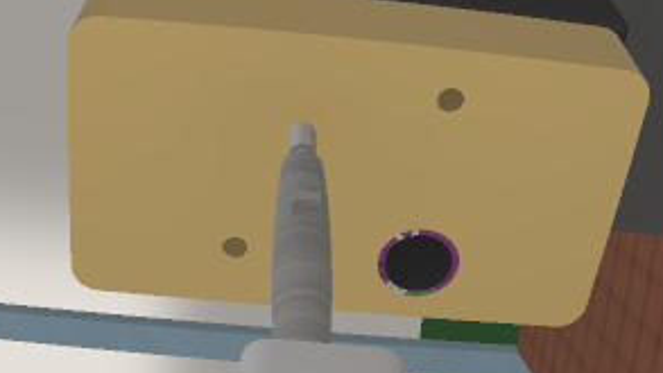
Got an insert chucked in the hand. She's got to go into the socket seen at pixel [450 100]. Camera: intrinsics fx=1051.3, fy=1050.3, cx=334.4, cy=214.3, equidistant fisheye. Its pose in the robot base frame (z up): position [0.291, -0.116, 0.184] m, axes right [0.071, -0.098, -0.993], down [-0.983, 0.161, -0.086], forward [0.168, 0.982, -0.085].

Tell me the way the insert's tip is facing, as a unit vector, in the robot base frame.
[0.74, 0.67, 0.01]
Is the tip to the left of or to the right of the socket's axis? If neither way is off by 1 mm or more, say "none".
Left
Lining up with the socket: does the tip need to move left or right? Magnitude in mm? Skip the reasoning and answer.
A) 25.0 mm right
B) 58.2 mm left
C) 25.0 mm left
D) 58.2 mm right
A
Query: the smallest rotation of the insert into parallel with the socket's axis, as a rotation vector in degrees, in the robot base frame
[0, 0, 5]
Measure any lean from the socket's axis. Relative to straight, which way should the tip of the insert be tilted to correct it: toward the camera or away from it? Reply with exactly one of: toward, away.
away
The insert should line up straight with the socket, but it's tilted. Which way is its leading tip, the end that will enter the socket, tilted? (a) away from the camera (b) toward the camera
b
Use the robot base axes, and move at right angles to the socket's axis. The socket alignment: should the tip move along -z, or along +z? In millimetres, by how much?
24.3 mm -z
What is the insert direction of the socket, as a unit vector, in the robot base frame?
[0.68, 0.73, 0.00]
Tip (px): [302, 131]
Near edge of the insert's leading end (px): [300, 121]
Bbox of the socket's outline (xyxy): [437, 89, 463, 112]
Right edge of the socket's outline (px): [463, 99]
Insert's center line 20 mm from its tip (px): [302, 206]
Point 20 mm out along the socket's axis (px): [466, 161]
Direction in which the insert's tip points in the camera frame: [-0.02, -0.62, 0.79]
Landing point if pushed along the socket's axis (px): [302, 117]
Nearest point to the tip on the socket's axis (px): [454, 114]
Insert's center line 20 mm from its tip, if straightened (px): [302, 197]
